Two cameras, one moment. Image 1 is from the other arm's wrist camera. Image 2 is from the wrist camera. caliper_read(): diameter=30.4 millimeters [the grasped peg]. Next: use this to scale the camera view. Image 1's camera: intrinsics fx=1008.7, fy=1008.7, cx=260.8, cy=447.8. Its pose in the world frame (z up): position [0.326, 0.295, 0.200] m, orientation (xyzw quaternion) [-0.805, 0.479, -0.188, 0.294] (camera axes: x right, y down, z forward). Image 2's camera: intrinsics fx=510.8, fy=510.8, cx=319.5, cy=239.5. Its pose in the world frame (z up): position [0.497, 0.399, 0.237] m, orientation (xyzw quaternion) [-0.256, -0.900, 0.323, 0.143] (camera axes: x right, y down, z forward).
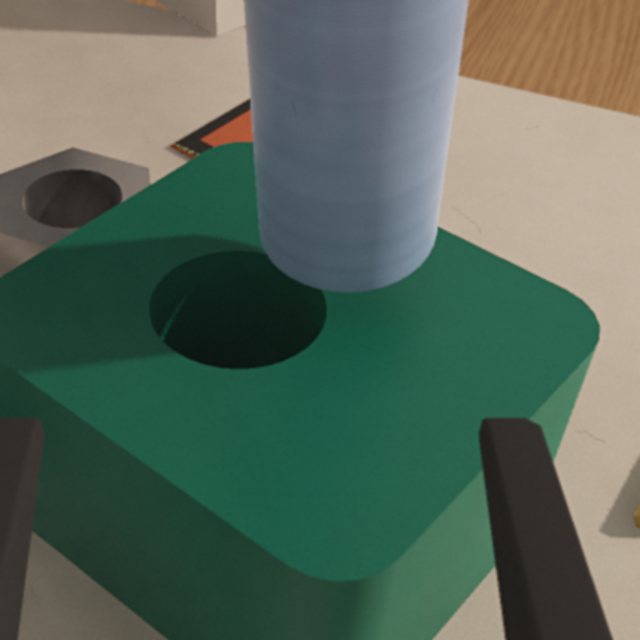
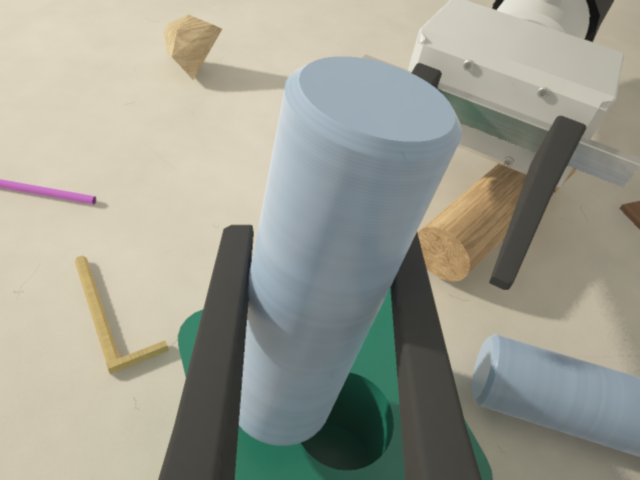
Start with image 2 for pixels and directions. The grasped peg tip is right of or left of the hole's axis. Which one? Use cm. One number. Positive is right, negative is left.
-2.0
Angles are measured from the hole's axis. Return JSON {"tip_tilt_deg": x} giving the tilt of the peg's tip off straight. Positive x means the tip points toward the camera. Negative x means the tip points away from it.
{"tip_tilt_deg": 6}
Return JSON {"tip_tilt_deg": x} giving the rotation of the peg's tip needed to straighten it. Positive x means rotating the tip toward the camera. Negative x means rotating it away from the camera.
{"tip_tilt_deg": -6}
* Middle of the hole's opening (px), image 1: (238, 306)
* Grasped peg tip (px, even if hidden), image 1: (347, 233)
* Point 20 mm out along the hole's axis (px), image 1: (238, 211)
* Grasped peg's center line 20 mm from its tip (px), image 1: (350, 141)
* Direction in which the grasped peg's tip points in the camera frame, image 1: [0.05, 0.54, 0.84]
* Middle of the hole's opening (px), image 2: (344, 417)
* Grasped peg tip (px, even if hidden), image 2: (279, 397)
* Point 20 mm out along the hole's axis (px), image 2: (353, 389)
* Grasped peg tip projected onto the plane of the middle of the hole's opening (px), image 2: (278, 410)
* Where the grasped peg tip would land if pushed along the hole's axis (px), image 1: (342, 277)
